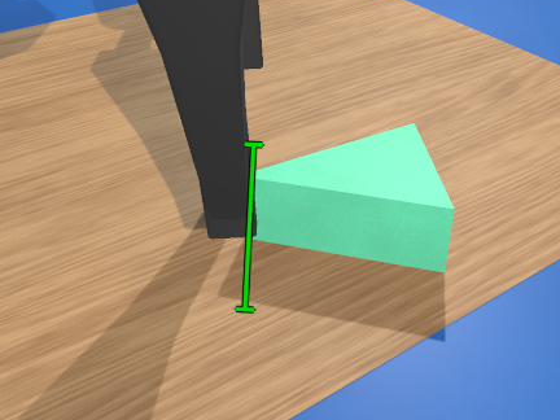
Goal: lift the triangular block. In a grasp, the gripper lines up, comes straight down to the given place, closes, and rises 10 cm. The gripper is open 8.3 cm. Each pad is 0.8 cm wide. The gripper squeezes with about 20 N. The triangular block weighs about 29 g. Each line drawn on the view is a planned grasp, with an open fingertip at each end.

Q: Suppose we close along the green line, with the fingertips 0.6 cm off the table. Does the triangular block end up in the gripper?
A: Yes
